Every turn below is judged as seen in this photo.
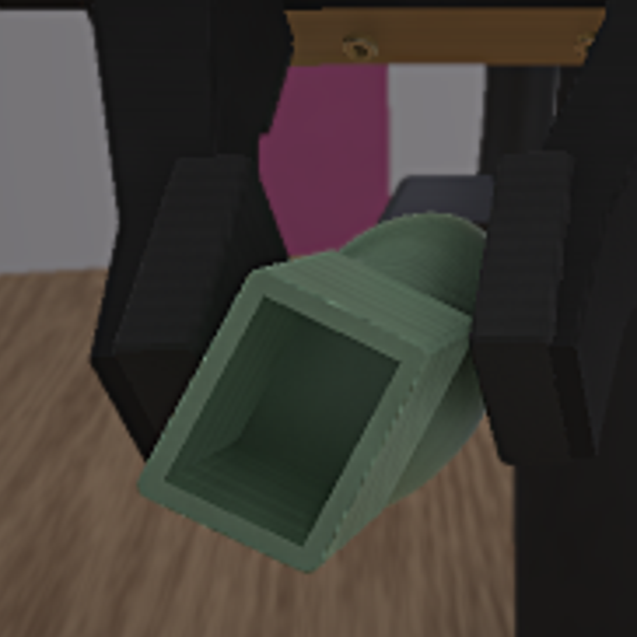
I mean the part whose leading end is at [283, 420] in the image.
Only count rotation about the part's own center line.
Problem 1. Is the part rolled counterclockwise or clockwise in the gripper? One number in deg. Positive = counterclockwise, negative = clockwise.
-27
